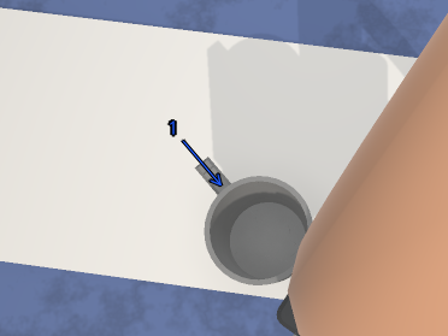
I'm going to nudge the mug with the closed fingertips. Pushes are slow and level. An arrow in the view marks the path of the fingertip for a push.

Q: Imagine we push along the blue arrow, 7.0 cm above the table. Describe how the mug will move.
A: It slides along with almost no turn.
